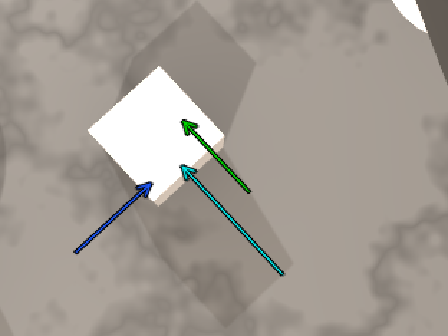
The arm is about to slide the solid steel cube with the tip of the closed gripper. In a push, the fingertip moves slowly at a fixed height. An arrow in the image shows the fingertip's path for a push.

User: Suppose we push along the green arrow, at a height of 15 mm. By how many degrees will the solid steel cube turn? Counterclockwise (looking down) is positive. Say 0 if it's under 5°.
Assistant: 27
